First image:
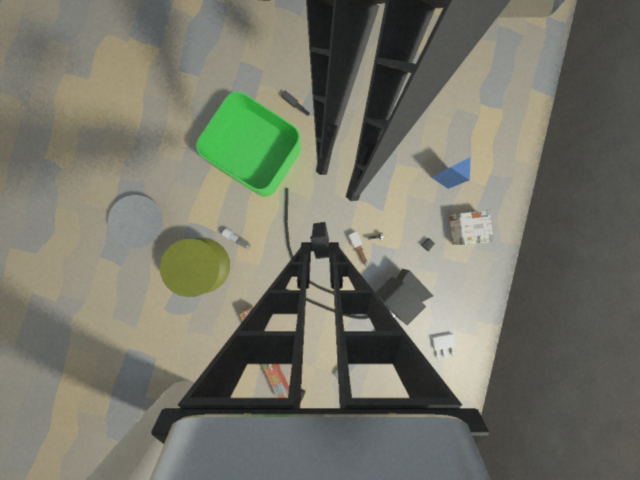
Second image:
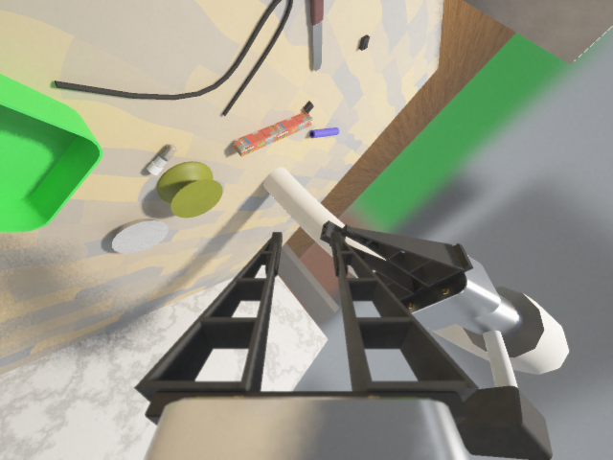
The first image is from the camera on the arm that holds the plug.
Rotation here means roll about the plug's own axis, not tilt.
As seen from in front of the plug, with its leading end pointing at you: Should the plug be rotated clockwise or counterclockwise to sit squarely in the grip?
Counterclockwise
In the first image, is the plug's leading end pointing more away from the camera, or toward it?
Away
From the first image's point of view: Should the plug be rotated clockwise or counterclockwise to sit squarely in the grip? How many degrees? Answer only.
Clockwise, 11°
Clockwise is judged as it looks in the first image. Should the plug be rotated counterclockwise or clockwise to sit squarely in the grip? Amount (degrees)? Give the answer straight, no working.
Clockwise, 11°
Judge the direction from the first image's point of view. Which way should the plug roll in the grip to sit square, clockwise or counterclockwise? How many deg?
Clockwise, 11°
